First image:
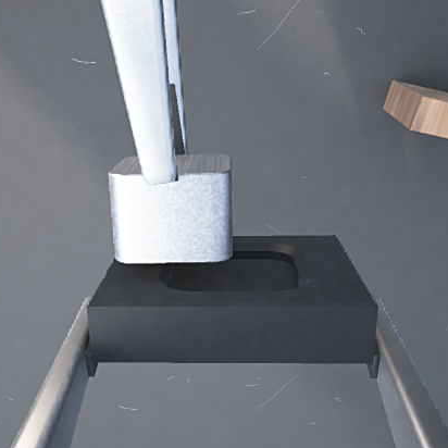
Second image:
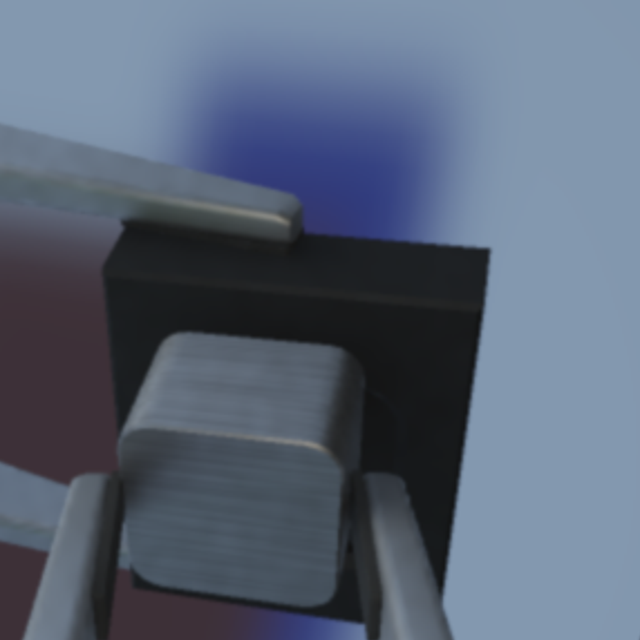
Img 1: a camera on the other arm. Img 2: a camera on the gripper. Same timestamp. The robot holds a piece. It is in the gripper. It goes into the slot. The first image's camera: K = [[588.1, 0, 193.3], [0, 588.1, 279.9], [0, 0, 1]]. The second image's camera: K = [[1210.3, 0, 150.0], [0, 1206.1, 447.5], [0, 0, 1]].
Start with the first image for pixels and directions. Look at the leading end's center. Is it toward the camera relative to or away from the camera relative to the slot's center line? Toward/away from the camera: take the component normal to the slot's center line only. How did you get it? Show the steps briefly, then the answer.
The first image: leading end at (176, 245), slot at (233, 264)
The second image: leading end at (259, 421), slot at (279, 474)
Let g be the gap along the axis, d the offset away from the first image's camera, and s the offset to the right in the first image
s ≈ -15.5 mm
In the first image it looks 5.2 mm out along the axis: 0.94 g + 0.33 d + 0.02 s = 5.2
In the second image it looks -4.9 mm across the axis (right is positive): 0.97 d + 0.23 s = -4.9
Solving: g = 6.3 mm, d = -1.4 mm
=> toward
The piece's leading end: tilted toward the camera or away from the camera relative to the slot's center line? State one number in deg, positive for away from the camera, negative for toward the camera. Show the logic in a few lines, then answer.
Leading end at (176, 245)
10 mm back along its center line: (175, 209)
If it were straight, that would be at (175, 209)
The difference has a component of 0.1 px away from the camera
At about 0.94 px/mm, that's 0.1 / 0.94 = 0.1 mm
Its rear end leans asin(0.1 / 10) = 1° that way, so its leading end points toward the camera
=> -1
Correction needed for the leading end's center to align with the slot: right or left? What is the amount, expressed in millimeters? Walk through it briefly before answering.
Leading end at (176, 245), slot at (233, 264)
Gap along the axis ≈ 6.2 mm
Pushed straight in, it lands at (177, 267)
Its miss has a component of 56.1 px left
Scale that way ≈ 3.61 px/mm
Offset = 56.1 / 3.61 = 15.5 mm
=> right, 15.5 mm
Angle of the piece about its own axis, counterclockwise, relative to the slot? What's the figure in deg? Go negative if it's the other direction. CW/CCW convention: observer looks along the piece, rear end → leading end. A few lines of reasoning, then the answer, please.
Across its leading end, its midline runs from (121, 246) to (232, 244)
Matched to the slot, that would run from (121, 246) to (232, 244)
So it's rolled about 0°
=> 0
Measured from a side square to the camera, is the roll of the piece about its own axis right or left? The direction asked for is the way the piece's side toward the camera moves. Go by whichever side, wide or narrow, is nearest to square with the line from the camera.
left
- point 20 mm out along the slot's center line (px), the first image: (233, 193)
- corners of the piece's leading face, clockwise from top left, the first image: (130, 231), (231, 229), (232, 262), (111, 264)
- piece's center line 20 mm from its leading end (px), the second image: (232, 509)
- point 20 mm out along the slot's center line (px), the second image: (254, 560)
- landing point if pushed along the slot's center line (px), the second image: (267, 396)
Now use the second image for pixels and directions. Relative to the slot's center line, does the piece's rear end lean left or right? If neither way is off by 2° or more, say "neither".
neither
